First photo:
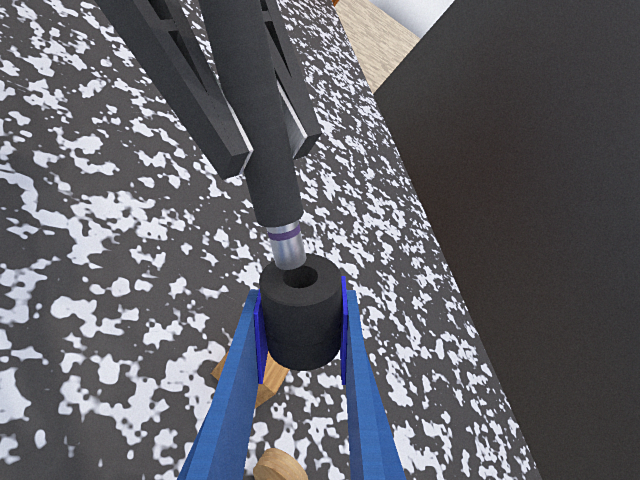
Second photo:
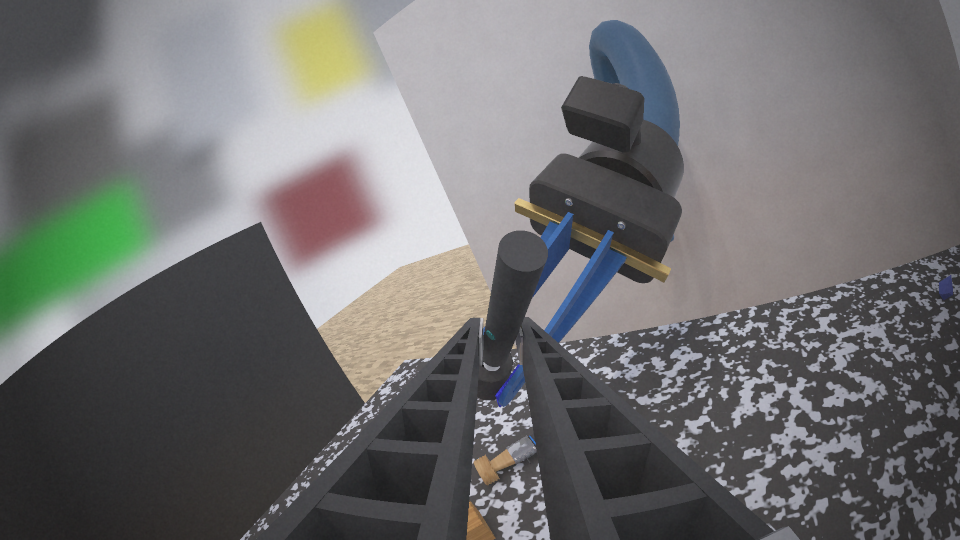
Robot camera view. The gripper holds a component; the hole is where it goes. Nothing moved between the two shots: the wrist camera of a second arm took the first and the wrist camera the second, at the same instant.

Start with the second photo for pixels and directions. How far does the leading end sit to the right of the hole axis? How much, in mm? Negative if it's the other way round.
+1
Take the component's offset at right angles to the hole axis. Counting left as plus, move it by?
1 mm
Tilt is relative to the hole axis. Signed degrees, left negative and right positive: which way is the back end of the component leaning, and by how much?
+3.6°
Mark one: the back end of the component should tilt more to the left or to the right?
left
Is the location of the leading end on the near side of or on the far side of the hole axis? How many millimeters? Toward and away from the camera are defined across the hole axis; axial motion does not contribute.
Near side, 3 mm
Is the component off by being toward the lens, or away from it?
Toward the lens, 3 mm.
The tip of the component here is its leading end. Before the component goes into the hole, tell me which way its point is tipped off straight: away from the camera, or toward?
Away
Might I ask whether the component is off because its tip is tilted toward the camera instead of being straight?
No
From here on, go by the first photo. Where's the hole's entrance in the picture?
(300, 276)
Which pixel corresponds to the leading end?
(291, 261)
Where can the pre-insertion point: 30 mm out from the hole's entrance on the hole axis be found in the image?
(293, 164)
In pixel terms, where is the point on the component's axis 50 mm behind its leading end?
(239, 42)
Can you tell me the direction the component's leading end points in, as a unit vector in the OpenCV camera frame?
[0.17, 0.87, 0.47]
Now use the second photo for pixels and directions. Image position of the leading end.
(492, 362)
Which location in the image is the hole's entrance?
(490, 361)
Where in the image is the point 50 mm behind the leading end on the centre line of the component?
(505, 314)
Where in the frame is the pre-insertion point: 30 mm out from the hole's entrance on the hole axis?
(492, 323)
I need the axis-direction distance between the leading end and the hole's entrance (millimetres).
3 mm
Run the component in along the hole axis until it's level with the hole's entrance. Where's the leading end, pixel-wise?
(491, 366)
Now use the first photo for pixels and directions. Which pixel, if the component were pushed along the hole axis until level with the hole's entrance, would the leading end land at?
(292, 272)
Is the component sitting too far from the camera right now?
Yes
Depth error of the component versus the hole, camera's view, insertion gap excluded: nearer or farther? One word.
farther
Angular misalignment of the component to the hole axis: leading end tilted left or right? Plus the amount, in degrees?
Right, 7.8°
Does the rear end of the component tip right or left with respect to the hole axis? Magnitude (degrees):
Left, 7.8°
